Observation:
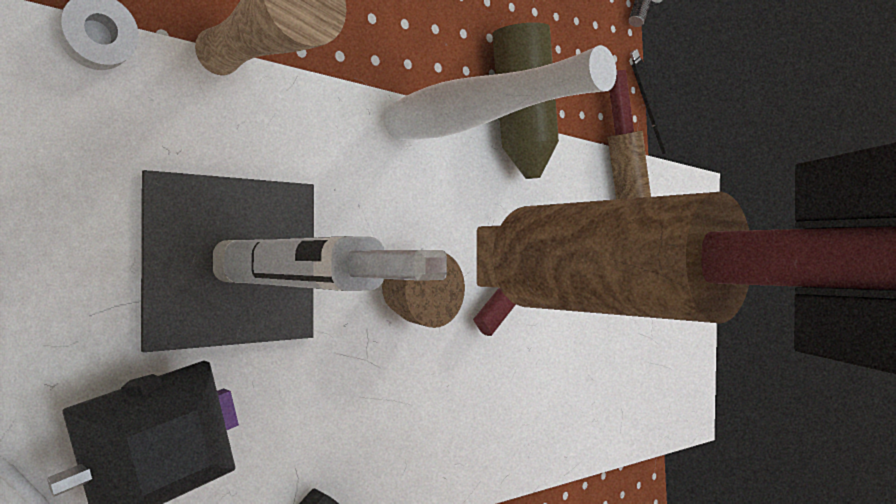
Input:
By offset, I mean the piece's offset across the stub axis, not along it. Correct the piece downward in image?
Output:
Yes
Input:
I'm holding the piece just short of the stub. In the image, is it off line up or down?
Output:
up
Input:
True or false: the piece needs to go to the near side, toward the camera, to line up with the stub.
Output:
False
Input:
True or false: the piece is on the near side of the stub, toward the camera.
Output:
True
